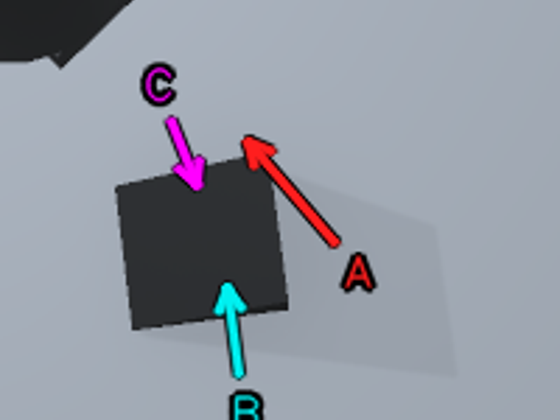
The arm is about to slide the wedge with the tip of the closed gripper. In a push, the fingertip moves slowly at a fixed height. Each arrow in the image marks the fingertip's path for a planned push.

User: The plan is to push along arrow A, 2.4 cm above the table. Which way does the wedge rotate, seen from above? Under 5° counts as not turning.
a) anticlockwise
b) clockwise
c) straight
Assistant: a
